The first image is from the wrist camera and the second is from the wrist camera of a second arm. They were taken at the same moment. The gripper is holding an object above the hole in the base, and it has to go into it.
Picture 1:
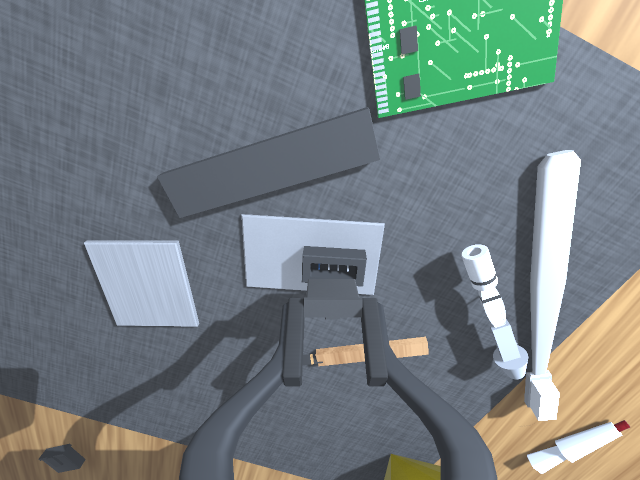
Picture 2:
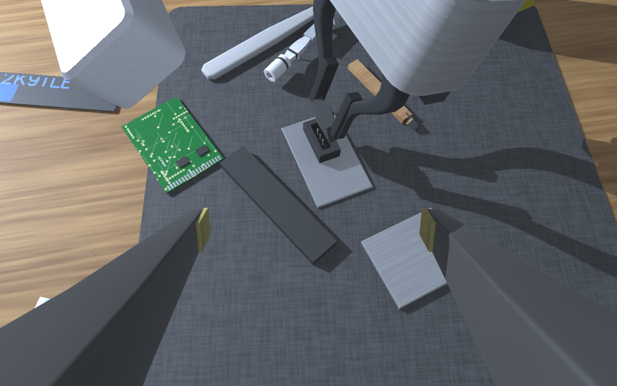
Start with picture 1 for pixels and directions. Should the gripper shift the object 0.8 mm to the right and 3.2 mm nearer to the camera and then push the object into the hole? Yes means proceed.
No. Tilt the object's back end 3° to the left and 9° further from the camera, pivoting on its leading end. Twist it 3° clockwise, as seen from its back end. Then make that move, and slide it straight in.
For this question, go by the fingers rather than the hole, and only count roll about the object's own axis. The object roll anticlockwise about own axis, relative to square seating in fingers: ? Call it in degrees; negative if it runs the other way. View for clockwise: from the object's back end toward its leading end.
0
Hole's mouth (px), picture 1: (333, 271)
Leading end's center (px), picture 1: (331, 285)
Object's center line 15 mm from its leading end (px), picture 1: (332, 303)
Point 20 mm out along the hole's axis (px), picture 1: (333, 300)
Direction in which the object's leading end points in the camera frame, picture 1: [-0.01, -0.33, 0.94]
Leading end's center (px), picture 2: (327, 129)
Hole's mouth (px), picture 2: (321, 135)
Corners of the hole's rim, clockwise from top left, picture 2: (310, 124), (320, 121), (333, 146), (322, 150)
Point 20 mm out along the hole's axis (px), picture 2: (323, 117)
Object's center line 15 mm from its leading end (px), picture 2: (324, 115)
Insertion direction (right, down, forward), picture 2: [-0.02, 0.43, 0.90]
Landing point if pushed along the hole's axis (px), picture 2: (326, 134)
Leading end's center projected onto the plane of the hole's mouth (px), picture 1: (331, 277)
